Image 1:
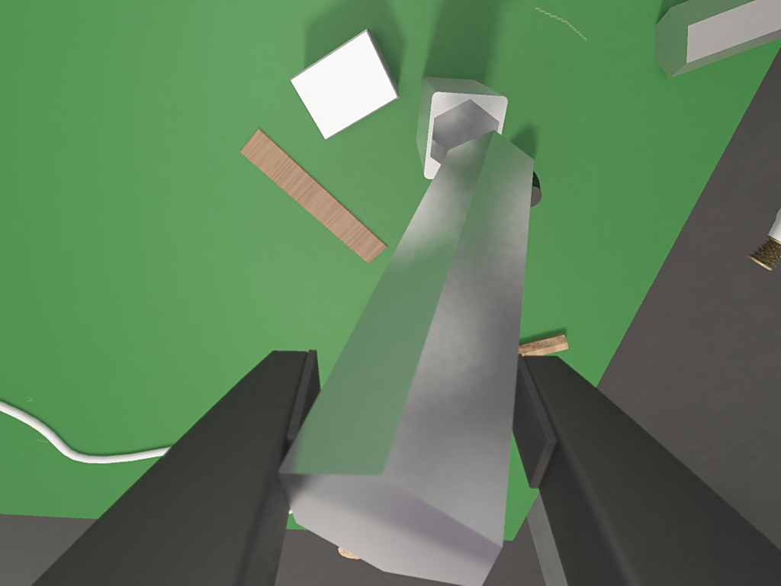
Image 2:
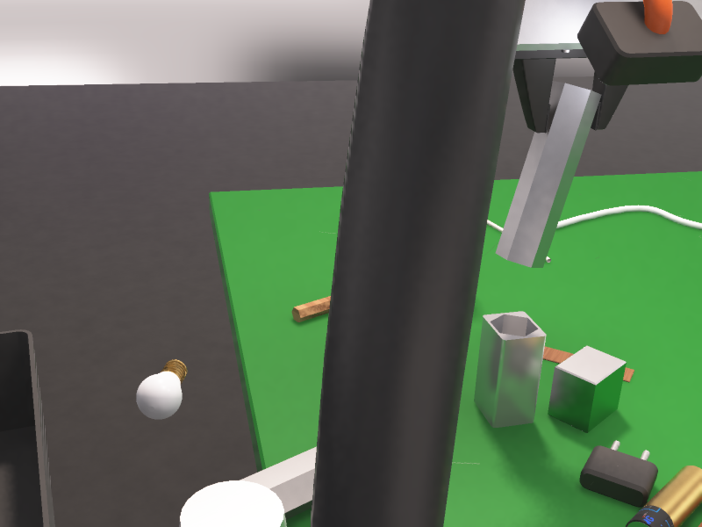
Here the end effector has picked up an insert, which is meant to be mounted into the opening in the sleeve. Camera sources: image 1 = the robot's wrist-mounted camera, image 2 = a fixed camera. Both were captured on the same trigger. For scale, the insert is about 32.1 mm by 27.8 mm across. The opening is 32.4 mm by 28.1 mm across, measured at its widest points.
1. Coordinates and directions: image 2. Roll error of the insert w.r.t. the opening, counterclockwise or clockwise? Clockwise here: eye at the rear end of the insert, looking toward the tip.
Counterclockwise
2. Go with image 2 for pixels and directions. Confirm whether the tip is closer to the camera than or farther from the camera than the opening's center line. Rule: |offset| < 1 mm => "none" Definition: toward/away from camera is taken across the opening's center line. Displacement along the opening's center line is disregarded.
Farther
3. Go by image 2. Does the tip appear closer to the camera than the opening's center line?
No
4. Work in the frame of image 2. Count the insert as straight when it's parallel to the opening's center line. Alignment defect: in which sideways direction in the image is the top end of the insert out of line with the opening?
Right
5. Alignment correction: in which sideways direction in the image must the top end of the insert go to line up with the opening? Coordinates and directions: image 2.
Left
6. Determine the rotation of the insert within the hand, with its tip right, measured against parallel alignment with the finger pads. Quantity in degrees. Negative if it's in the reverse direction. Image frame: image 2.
-17
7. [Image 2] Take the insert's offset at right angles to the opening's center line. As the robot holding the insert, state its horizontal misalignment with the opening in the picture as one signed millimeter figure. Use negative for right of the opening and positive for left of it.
+1.9 mm
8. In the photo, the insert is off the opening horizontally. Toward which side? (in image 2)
The left side
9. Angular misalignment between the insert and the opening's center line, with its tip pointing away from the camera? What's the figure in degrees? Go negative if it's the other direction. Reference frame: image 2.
-15
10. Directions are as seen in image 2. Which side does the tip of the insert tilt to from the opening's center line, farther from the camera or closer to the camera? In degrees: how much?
Closer, 15°
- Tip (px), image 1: (486, 178)
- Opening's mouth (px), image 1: (463, 139)
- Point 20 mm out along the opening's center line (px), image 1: (471, 151)
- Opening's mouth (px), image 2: (513, 325)
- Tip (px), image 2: (519, 260)
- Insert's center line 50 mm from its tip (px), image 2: (543, 187)
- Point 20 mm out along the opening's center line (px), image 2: (517, 298)
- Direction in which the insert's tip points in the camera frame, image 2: [-0.27, 0.94, 0.20]
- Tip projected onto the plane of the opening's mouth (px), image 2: (511, 323)
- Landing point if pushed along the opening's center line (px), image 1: (465, 145)
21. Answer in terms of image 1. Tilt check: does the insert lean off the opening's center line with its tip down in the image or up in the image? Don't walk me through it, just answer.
Up
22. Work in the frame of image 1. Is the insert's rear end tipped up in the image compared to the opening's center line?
No
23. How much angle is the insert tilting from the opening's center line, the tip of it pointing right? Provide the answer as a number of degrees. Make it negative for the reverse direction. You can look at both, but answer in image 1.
17
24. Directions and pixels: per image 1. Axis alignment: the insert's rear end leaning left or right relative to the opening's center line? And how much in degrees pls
Left, 17°
